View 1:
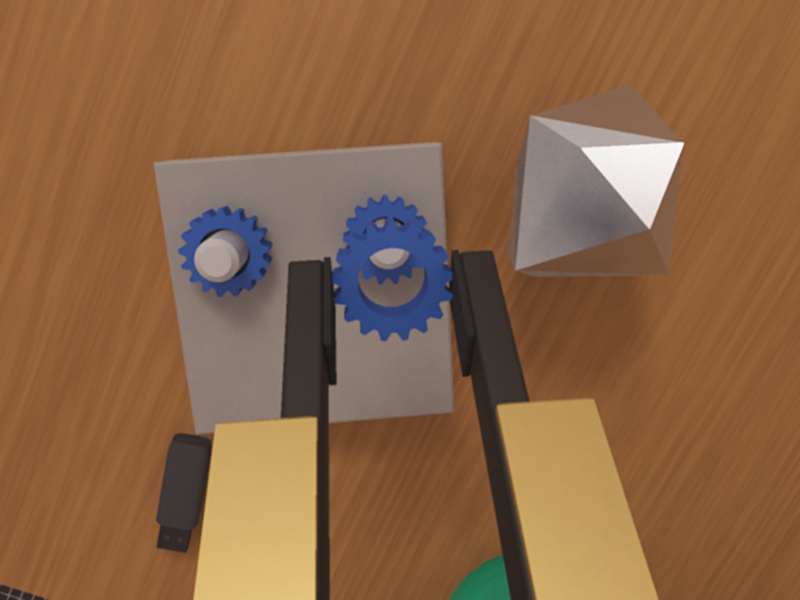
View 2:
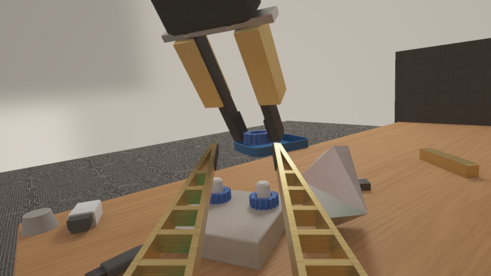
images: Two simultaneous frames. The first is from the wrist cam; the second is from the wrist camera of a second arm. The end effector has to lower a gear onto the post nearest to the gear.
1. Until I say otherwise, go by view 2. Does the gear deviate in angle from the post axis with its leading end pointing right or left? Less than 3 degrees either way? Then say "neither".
neither
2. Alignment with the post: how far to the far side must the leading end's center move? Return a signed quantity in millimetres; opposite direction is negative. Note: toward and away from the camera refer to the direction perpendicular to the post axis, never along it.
-0.8
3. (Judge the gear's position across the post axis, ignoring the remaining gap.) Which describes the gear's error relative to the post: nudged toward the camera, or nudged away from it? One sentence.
It's nudged away from the camera.
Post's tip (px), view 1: [388, 248]
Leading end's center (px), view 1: [391, 274]
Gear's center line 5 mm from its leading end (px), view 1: [392, 278]
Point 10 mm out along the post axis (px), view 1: [390, 254]
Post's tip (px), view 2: [262, 182]
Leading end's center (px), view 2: [258, 142]
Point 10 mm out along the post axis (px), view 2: [262, 172]
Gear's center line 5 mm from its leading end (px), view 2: [258, 137]
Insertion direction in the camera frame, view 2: [0.08, 0.98, 0.17]
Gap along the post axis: 38.6 mm
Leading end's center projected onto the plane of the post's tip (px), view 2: [261, 181]
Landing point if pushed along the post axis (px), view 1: [384, 247]
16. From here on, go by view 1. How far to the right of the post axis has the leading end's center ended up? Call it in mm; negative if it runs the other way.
-1.2
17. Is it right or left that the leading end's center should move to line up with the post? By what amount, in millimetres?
1.2 mm right
